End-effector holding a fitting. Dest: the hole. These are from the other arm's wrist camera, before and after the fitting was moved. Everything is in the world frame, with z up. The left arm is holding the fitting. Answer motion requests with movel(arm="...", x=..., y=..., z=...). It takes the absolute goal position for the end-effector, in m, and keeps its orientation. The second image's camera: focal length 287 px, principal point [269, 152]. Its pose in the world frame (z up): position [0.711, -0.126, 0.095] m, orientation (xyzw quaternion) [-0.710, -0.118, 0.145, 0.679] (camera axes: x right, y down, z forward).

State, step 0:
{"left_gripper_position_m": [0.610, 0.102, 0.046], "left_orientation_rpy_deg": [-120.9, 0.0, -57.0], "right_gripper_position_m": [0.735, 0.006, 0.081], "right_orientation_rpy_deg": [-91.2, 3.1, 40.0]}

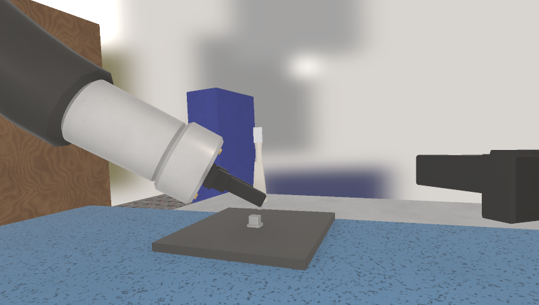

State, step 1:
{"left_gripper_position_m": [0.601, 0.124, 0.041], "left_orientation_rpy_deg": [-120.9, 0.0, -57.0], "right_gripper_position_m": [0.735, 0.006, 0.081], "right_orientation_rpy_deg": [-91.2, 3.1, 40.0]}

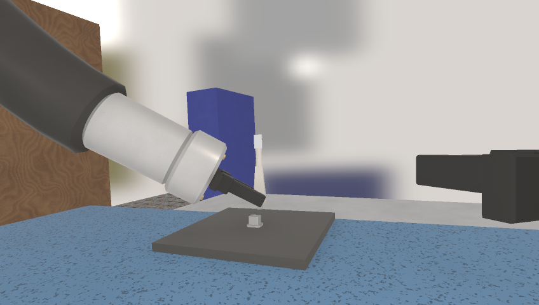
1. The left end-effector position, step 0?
[0.610, 0.102, 0.046]
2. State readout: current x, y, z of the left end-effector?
[0.601, 0.124, 0.041]
